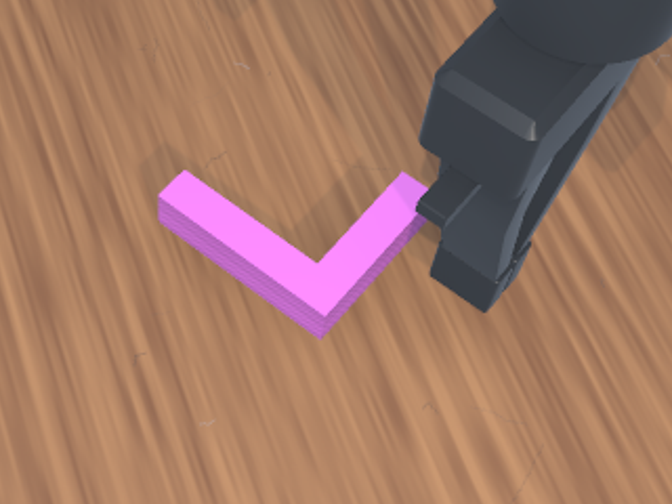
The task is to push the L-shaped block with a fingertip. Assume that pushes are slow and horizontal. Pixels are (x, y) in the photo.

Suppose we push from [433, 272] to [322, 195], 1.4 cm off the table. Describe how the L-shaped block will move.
It slides, and turns counterclockwise by about 30° (seen from above).
